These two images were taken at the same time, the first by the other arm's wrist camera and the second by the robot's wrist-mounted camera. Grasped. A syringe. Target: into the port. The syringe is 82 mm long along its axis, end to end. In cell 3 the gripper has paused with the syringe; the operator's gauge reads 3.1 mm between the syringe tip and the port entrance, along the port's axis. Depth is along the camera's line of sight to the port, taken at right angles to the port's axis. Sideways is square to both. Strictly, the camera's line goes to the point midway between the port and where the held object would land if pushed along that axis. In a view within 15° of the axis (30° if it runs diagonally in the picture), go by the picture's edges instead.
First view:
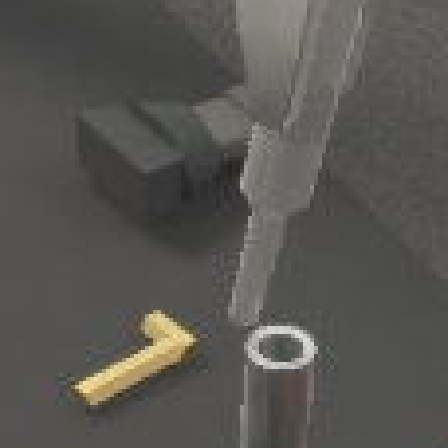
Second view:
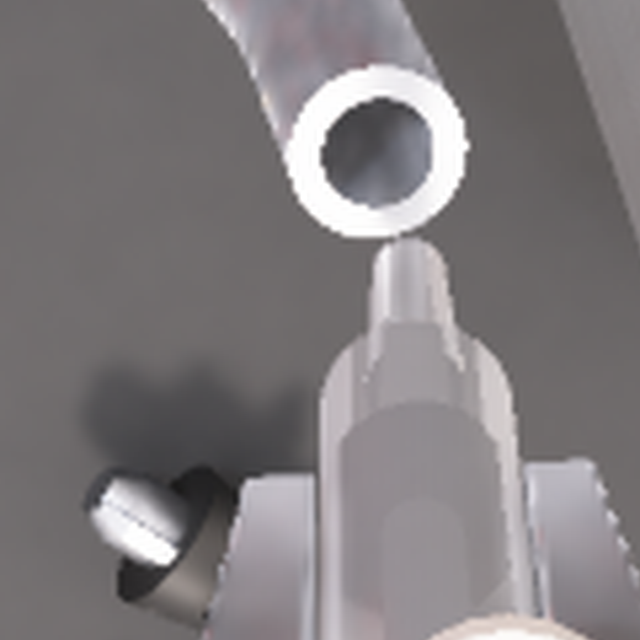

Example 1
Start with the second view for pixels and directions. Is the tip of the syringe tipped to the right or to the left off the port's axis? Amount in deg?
Right, 7°
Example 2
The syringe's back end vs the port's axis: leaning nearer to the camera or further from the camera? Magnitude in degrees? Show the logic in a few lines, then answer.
Tip at [409, 273]
30 mm back along its center line: [420, 478]
If it were straight, that would be at [517, 524]
The difference has a component of 76.7 px nearer to the camera
At about 17.58 px/mm, that's 76.7 / 17.58 = 4.4 mm
Its back end leans asin(4.4 / 30) = 8° that way, so its tip points further from the camera
Answer: Nearer, 8°
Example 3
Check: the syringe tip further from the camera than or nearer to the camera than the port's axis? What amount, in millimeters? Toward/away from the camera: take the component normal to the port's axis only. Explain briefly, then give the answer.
The second view: tip at [409, 273], port at [378, 153]
The first view: tip at [243, 317], port at [280, 347]
Let g be the gap along the axis, d the offset away from the second view's camera, and s the offset to the right in the second view
s ≈ -1.1 mm
In the second view it looks 6.8 mm out along the axis: 0.41 g + 0.91 d + 0.01 s = 6.8
In the first view it looks 4.0 mm out along the axis: 0.77 g + 0.14 d - 0.62 s = 4.0
Solving: g = 3.2 mm, d = 6.0 mm
Answer: Further, 6.0 mm
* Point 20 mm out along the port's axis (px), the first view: [288, 234]
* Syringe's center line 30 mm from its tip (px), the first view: [289, 136]
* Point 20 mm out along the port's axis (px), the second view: [444, 301]
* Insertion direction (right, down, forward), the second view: [-0.20, -0.54, 0.82]
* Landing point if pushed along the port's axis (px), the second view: [399, 251]
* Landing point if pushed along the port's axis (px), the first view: [242, 334]
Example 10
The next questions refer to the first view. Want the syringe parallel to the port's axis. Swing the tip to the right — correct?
Yes
